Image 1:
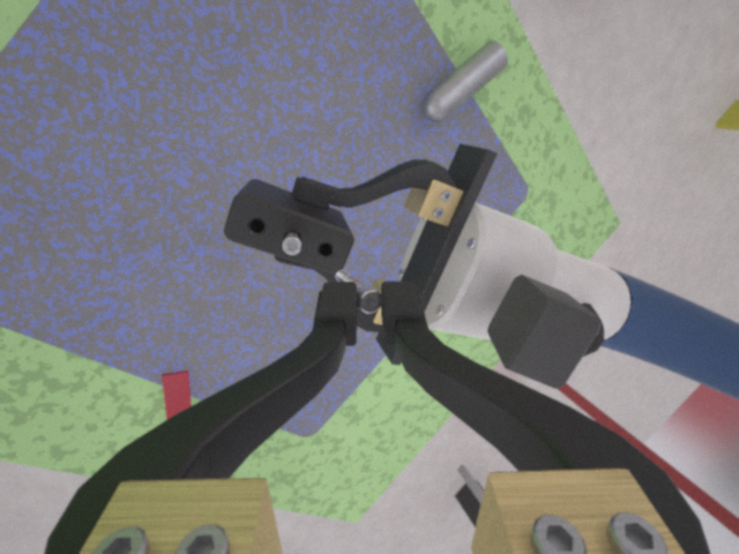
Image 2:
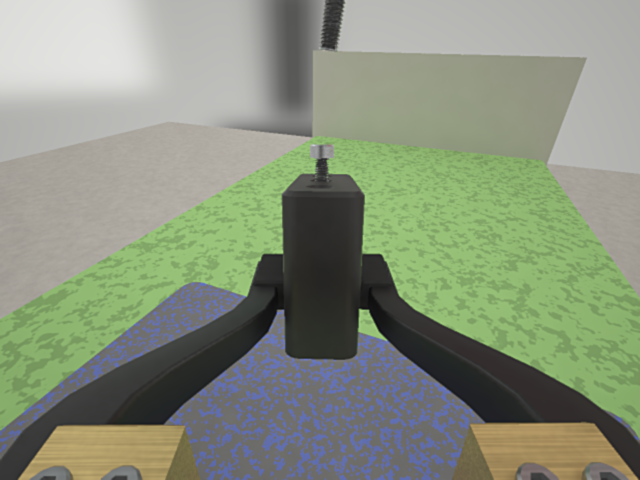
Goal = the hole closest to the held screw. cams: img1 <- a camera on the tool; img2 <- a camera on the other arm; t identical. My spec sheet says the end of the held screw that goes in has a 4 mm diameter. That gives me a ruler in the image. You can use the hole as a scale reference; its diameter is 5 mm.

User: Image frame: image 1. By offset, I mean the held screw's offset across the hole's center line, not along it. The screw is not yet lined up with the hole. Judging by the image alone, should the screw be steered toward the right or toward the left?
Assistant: Toward the left

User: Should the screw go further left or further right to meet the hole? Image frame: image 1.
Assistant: left

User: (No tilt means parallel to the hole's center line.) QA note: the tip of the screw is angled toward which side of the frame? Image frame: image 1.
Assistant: Left

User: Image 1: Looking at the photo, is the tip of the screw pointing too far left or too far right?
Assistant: It's pointing too far left.
